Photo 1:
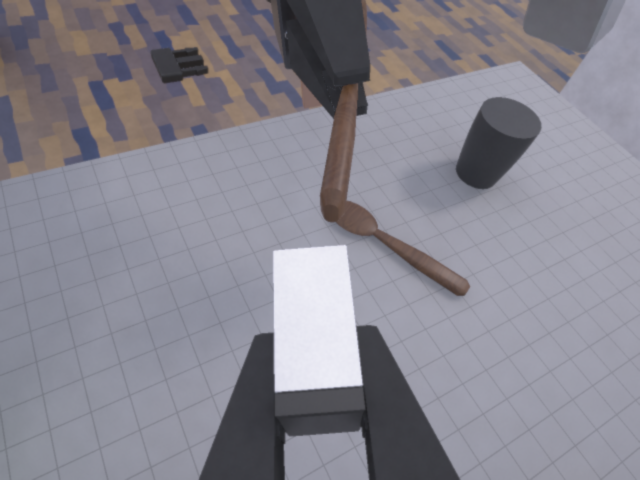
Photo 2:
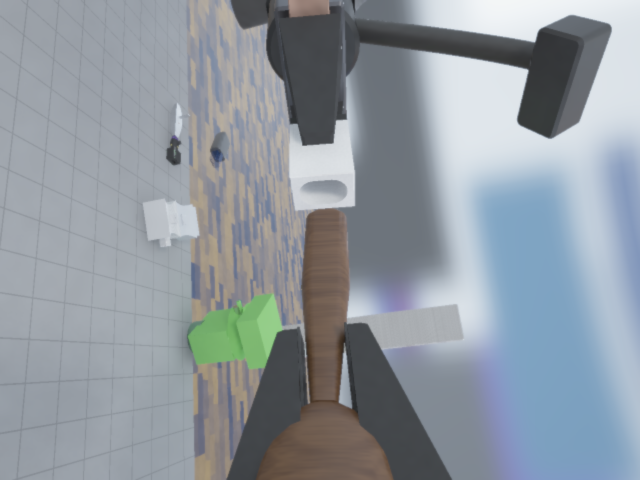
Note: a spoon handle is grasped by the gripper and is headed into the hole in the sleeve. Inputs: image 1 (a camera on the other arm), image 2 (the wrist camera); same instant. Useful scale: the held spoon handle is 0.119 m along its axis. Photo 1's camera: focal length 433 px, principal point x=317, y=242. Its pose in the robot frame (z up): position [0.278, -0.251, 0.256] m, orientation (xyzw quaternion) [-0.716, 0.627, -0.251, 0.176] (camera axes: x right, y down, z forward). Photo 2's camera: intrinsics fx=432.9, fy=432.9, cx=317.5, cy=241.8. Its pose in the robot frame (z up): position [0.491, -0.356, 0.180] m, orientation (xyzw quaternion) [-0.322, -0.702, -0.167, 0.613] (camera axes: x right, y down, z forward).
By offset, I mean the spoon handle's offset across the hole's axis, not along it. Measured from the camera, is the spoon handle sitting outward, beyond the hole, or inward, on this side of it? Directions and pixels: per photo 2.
Inward
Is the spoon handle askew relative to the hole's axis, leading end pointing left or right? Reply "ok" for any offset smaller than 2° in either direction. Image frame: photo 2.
Right
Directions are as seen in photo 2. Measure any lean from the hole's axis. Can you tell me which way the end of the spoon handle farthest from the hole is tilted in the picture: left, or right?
Left
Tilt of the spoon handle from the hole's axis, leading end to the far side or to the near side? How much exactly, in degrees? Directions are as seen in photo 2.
Far side, 12°
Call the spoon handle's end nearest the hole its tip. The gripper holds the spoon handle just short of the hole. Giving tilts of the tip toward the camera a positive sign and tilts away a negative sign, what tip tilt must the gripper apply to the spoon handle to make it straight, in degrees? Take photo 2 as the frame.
+12°
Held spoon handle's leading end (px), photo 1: x=331, y=213
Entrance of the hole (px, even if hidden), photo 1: x=312, y=270
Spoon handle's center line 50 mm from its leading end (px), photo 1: x=347, y=108
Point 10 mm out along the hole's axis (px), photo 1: x=310, y=241
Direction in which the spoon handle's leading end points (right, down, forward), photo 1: [-0.14, 0.82, -0.55]
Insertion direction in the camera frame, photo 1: [0.06, 0.84, -0.53]
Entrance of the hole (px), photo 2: x=323, y=192
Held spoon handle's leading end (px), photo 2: x=326, y=213
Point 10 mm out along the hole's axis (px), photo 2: x=324, y=209
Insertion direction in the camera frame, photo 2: [-0.03, -0.76, 0.65]
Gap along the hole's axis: 18.9 mm
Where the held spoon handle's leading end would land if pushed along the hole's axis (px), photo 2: x=324, y=179
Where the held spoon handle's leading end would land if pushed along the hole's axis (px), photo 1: x=336, y=267
